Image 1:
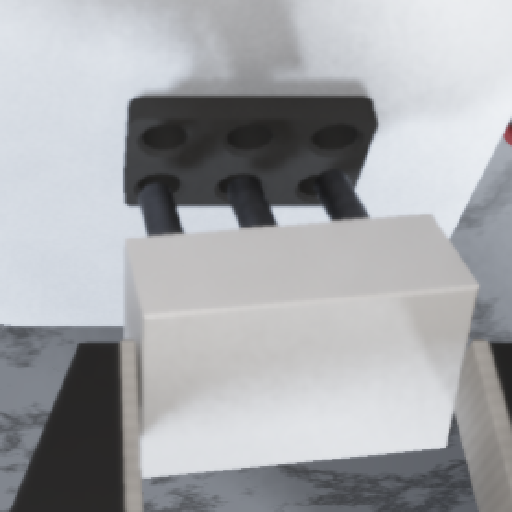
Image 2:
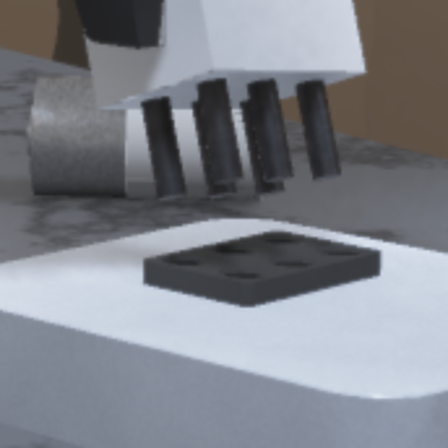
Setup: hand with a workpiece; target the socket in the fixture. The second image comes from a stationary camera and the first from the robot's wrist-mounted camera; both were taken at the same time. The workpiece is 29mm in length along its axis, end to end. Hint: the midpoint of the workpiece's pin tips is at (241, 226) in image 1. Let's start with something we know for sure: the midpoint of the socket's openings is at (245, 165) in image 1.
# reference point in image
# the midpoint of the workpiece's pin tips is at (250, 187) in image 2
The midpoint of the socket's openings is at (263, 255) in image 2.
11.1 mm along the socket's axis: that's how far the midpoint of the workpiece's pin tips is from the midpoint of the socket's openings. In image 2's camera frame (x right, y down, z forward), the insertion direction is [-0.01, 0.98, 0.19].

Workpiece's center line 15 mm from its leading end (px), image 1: (270, 301)
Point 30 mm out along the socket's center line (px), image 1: (270, 362)
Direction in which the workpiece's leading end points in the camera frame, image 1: [-0.10, -0.46, 0.88]
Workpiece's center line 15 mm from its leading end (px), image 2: (233, 95)
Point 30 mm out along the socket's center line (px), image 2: (269, 69)
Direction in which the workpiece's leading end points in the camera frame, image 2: [0.16, 0.98, -0.15]
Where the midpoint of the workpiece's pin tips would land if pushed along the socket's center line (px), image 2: (248, 255)
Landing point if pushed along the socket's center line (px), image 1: (233, 159)
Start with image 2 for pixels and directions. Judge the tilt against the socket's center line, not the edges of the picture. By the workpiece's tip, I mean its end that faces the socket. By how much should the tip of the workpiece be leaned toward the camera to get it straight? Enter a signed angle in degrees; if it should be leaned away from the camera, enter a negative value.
-18.2°
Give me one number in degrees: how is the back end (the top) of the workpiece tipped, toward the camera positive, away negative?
-18.2°
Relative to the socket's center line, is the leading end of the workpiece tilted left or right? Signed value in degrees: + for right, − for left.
+12.0
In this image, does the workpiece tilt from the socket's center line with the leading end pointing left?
No
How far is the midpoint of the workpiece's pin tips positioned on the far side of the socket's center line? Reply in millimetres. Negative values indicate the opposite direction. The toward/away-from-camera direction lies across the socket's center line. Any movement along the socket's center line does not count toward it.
-1
